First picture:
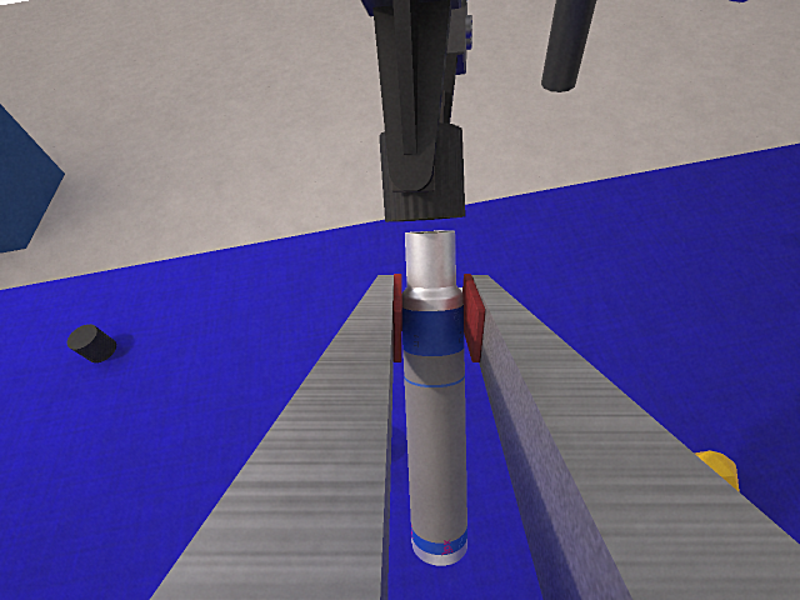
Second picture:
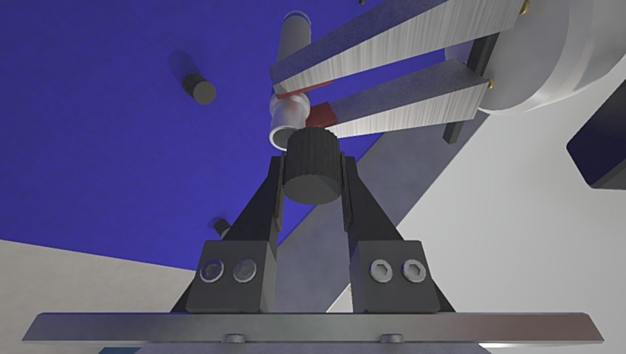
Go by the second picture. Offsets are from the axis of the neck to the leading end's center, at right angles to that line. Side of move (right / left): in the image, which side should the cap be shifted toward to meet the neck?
Left

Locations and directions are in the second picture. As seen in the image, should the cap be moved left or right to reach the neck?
Left

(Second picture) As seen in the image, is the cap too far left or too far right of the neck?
Too far right

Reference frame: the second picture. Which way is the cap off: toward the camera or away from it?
Toward the camera, 1 mm.

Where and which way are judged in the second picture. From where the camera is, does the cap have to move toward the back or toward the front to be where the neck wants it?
back

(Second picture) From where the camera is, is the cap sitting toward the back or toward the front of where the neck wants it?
front
